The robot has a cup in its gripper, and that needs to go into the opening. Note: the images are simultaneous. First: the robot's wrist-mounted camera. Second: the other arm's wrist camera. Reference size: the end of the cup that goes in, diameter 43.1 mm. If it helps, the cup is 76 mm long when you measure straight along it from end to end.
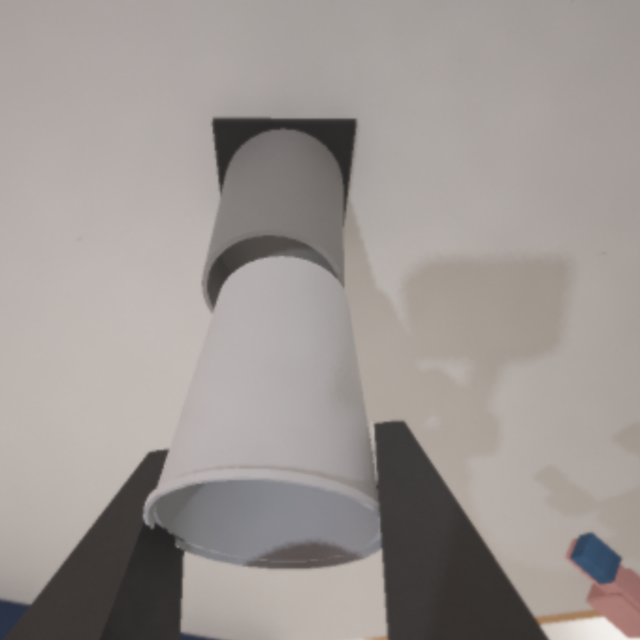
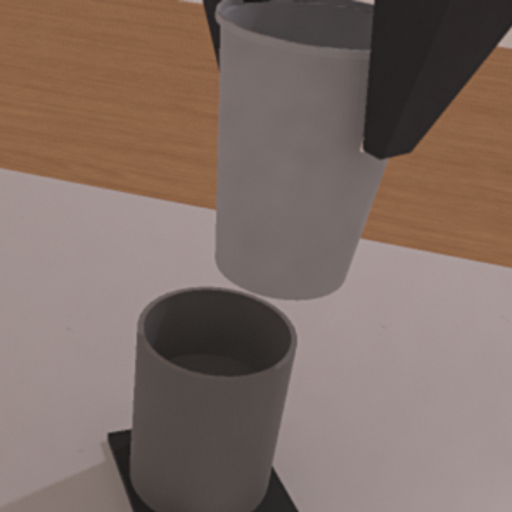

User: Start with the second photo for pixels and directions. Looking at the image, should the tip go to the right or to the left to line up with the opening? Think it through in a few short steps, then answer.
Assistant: Tip at [280, 263], opening at [217, 329]
Gap along the axis ≈ 28.0 mm
Pushed straight in, it lands at [268, 333]
Its miss has a component of 50.6 px to the right
Scale that way ≈ 2.87 px/mm
Offset = 50.6 / 2.87 = 17.6 mm
Answer: Left
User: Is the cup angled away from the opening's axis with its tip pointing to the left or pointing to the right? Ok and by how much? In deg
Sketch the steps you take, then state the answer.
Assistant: Tip at [280, 263]
50 mm back along its center line: [307, 115]
If it were straight, that would be at [306, 114]
The difference has a component of 0.8 px to the right
At about 3.48 px/mm, that's 0.8 / 3.48 = 0.2 mm
Its back end leans asin(0.2 / 50) = 0° that way
Answer: 0 degrees
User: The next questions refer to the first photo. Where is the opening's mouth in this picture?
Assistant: [272, 294]
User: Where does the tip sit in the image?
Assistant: [282, 312]
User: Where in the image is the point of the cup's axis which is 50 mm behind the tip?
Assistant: [272, 440]
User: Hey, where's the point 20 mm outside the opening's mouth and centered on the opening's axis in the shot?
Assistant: [268, 331]
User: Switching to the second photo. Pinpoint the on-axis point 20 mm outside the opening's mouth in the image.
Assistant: [223, 280]
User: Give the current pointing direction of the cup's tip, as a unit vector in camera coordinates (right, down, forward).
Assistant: [-0.08, 0.80, 0.59]
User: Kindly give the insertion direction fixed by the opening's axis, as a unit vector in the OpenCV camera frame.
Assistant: [-0.07, 0.81, 0.59]
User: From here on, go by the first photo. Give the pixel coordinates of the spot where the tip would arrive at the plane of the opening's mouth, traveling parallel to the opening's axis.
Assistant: [287, 258]
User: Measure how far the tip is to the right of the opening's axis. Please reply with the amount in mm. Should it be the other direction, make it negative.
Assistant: 4.3
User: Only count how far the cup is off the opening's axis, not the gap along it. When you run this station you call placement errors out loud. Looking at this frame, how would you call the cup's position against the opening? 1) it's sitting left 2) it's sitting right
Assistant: 2
